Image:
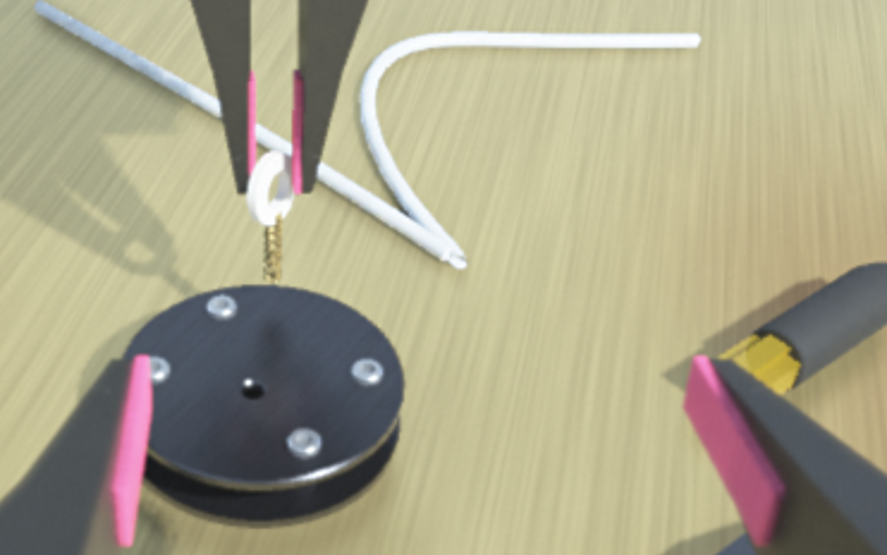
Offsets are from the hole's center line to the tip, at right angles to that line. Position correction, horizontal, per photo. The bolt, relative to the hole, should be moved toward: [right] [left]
Left

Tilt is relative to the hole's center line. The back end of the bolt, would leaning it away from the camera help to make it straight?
No

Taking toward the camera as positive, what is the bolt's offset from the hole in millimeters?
-26.7 mm

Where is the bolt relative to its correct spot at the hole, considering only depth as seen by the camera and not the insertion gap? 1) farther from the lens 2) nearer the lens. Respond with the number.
1

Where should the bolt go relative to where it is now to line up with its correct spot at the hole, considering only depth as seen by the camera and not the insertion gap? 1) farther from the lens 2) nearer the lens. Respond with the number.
2
